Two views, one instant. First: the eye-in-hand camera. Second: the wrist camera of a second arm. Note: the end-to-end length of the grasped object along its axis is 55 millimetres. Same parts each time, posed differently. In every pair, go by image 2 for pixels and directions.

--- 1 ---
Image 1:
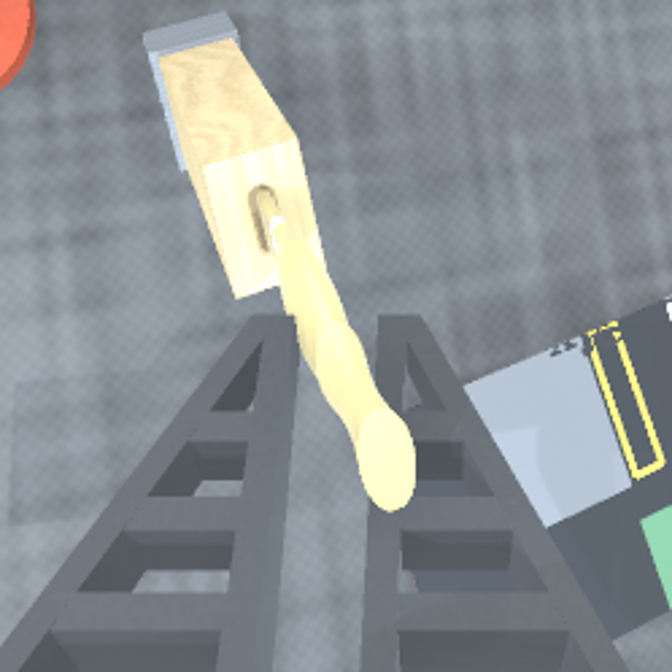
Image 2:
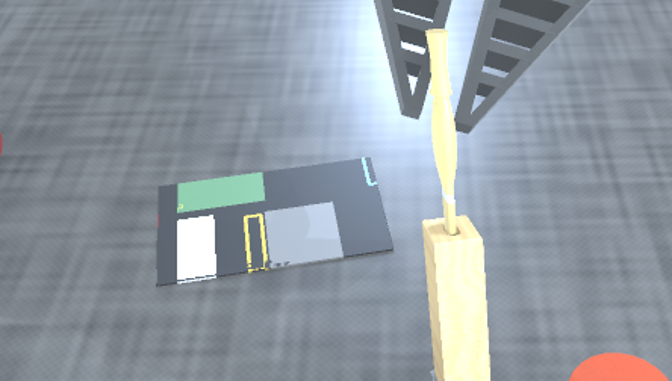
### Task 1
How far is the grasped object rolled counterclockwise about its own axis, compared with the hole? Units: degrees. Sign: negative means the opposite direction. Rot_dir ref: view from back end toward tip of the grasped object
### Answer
0
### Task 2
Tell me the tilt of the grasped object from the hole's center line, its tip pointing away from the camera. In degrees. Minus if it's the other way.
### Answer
0
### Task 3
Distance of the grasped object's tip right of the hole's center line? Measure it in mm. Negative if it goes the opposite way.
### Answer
-0.2
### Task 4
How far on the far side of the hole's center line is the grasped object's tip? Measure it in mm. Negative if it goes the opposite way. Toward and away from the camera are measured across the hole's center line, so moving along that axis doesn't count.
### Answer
-0.3
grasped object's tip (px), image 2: (450, 228)
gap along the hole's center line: 0.2 mm

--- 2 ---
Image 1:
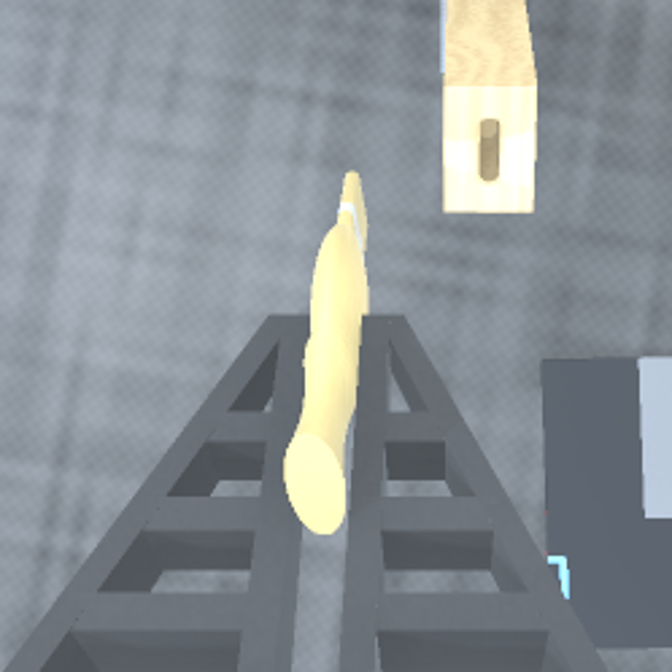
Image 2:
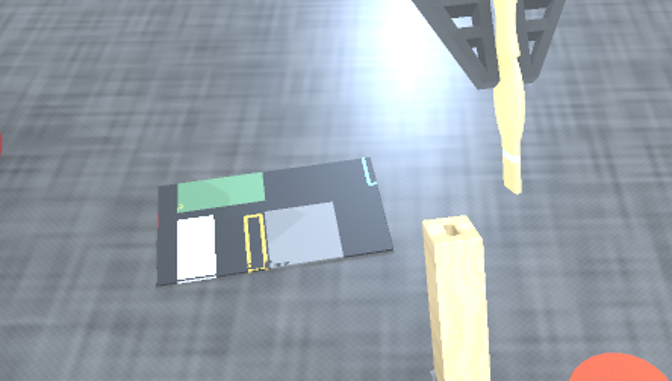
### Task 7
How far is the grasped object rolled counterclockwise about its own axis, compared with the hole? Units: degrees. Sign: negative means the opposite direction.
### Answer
8
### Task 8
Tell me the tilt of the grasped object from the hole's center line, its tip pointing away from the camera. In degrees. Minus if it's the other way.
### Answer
3
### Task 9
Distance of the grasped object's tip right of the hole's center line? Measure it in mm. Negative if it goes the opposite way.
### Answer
18.3
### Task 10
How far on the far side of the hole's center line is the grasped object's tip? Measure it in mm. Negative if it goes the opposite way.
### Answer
7.0
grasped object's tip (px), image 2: (512, 188)
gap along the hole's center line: 8.7 mm
